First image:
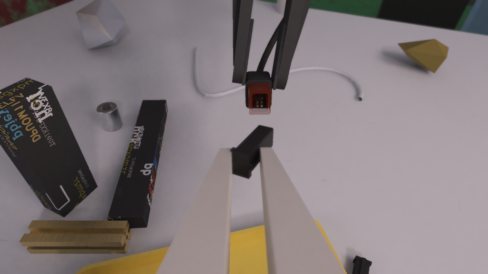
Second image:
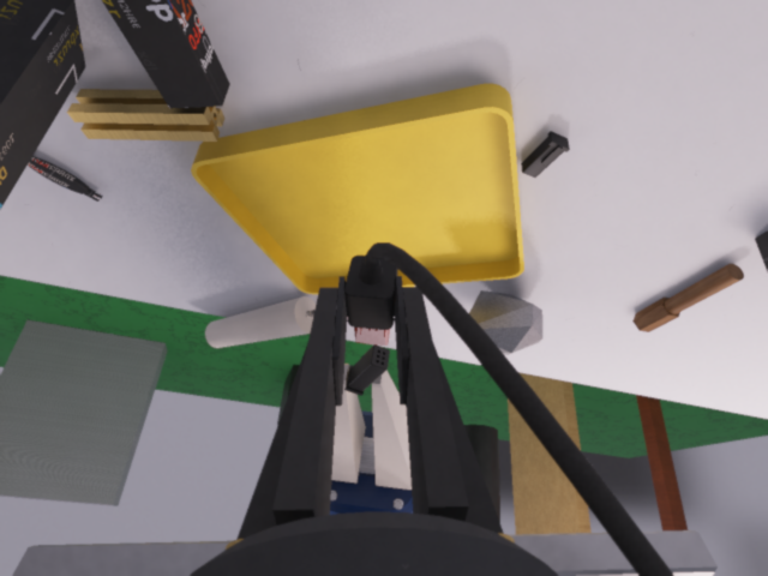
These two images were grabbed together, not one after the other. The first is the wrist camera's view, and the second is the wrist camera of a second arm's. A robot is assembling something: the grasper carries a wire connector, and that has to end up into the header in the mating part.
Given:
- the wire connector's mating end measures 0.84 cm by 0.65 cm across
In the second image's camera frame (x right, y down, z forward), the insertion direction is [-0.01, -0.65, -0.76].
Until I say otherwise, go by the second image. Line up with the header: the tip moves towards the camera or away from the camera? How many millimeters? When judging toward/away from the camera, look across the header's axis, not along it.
3.7 mm towards

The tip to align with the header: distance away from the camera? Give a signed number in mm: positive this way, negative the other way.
-3.7

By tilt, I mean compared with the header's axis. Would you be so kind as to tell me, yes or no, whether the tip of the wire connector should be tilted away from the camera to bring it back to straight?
Yes

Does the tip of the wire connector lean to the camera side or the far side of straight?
It leans to the camera side, by 5.1°.

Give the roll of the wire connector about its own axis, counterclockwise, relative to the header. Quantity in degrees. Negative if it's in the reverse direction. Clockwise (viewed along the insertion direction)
0.0

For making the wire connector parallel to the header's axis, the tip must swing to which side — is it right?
no

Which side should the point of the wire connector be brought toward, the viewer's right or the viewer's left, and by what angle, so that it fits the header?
The viewer's left, 27.3°

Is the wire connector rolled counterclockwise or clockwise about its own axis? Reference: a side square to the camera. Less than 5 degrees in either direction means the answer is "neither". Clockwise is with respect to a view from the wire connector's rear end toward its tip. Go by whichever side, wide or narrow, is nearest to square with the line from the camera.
clockwise
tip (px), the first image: [265, 135]
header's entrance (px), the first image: [259, 103]
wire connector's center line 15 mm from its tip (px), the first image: [249, 154]
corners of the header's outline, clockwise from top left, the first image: [252, 93], [268, 93], [267, 112], [251, 112]
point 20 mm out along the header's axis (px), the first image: [262, 123]
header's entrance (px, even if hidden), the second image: [374, 328]
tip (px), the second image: [380, 356]
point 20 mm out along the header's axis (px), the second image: [376, 362]
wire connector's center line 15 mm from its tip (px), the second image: [362, 373]
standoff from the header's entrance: 22.7 mm
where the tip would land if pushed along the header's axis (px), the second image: [379, 317]
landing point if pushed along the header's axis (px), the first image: [262, 110]

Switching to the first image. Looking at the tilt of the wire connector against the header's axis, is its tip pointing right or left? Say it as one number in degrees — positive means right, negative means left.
27.4
